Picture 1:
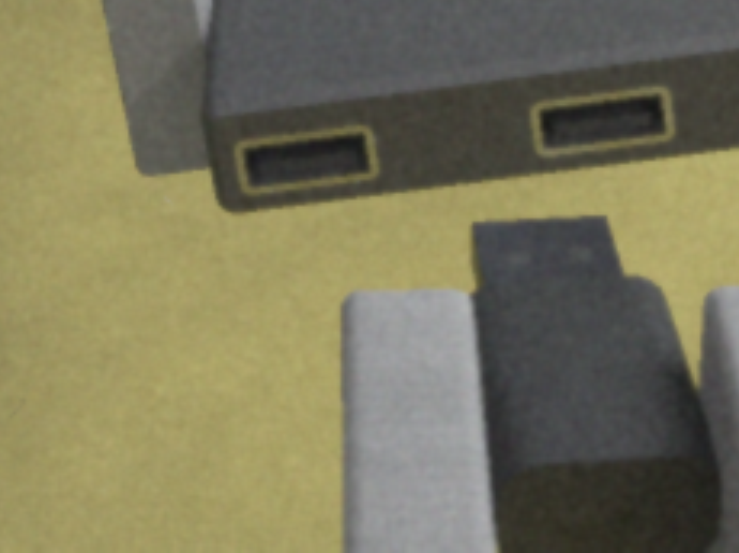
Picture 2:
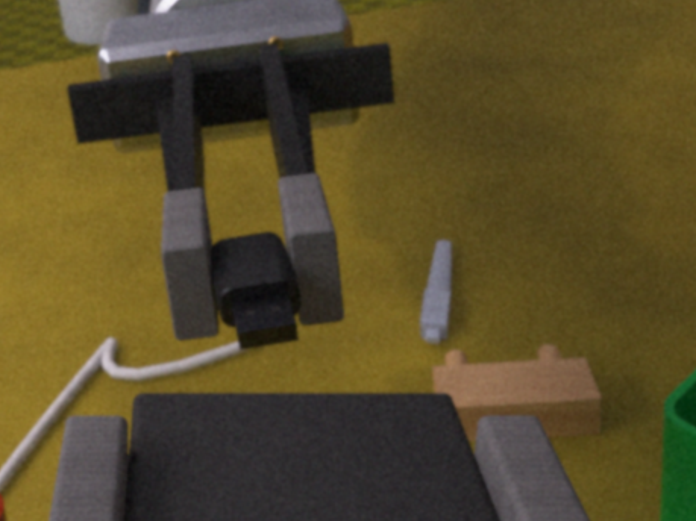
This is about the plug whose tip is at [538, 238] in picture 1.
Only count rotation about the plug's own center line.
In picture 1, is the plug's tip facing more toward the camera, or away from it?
Away

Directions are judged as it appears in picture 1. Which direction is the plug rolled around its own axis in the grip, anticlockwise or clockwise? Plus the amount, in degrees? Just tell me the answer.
0°
